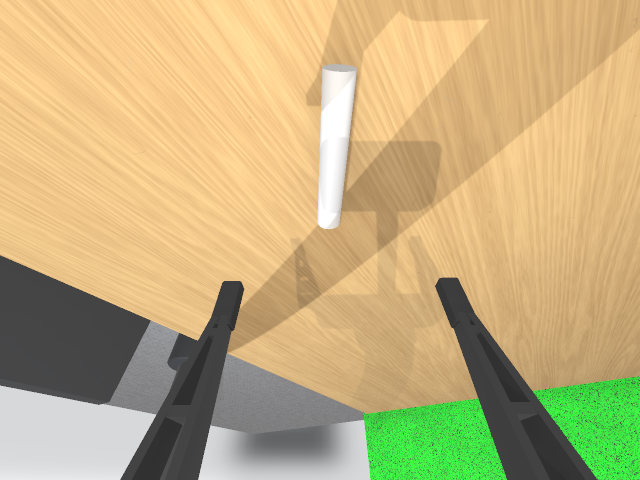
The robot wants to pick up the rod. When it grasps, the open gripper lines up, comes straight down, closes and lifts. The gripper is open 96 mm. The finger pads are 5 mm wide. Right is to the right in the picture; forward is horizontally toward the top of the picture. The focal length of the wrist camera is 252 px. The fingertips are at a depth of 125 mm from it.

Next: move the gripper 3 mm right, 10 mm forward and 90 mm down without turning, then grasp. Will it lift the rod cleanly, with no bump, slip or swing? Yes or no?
No
